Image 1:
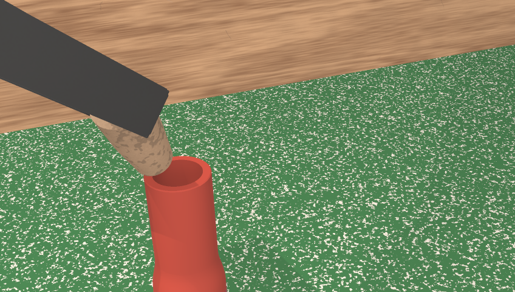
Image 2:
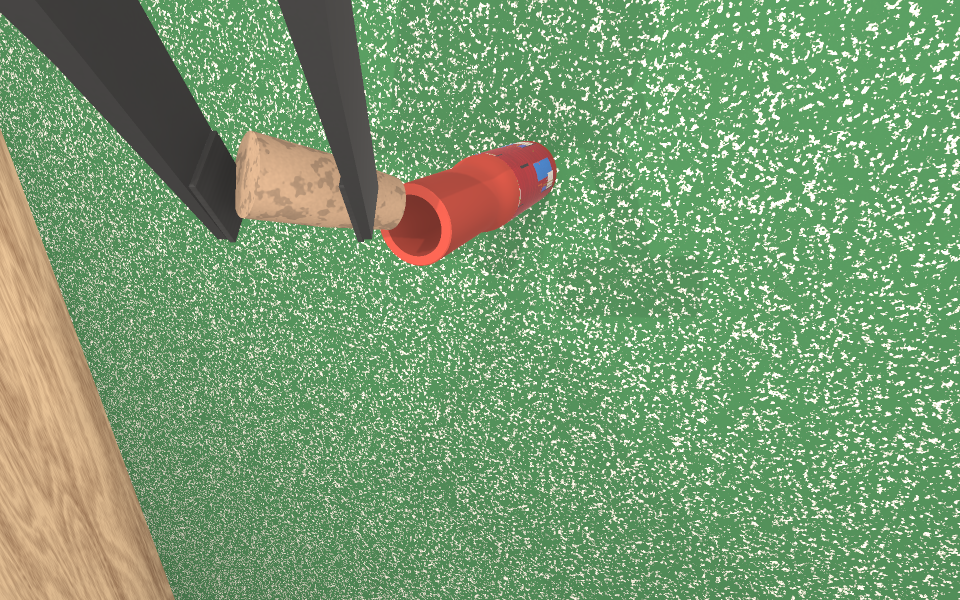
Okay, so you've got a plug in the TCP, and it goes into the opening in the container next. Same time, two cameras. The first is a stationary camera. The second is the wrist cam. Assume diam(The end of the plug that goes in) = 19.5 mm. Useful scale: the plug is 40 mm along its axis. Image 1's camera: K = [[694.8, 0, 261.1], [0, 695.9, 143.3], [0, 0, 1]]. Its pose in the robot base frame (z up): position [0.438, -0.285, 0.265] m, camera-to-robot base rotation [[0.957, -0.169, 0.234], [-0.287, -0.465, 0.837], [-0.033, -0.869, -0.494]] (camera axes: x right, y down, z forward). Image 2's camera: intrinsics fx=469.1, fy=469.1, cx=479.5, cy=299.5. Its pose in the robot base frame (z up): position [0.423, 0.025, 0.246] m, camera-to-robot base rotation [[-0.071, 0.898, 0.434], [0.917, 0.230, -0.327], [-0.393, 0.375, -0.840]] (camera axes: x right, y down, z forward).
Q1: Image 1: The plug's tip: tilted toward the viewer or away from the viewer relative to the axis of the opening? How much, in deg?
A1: Away, 30°
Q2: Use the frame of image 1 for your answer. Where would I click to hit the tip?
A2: (153, 157)
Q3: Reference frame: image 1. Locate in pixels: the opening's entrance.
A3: (177, 172)
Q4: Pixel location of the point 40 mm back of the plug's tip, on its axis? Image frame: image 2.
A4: (246, 175)
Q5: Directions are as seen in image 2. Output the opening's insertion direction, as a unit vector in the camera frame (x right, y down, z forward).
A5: [0.39, -0.37, 0.84]
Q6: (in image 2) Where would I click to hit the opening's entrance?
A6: (413, 226)
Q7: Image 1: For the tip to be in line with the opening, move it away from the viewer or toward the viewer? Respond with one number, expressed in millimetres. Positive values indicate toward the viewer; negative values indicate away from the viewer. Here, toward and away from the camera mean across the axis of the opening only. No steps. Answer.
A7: -2.9
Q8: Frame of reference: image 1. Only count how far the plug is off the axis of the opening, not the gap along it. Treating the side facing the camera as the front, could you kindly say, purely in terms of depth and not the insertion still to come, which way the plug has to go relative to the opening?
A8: Toward the back
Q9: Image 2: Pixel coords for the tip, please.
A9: (391, 203)
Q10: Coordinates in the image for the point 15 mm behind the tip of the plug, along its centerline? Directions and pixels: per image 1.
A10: (141, 139)
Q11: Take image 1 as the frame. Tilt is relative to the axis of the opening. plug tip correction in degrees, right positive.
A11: -13
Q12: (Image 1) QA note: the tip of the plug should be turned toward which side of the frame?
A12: Left
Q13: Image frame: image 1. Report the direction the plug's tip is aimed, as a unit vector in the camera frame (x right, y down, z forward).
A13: [0.16, 0.48, 0.87]
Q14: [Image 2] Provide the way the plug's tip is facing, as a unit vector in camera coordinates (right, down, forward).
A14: [0.73, 0.03, 0.68]
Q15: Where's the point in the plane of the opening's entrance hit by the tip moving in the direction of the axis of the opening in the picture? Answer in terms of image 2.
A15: (408, 197)
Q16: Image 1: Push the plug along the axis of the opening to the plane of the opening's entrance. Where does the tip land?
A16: (155, 179)
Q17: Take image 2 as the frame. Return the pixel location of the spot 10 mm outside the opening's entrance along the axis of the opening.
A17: (396, 234)
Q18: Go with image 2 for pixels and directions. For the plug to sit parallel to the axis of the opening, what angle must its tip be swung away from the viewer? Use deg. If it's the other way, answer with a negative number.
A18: 18
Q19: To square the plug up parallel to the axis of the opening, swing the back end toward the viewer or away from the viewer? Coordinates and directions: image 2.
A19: Toward
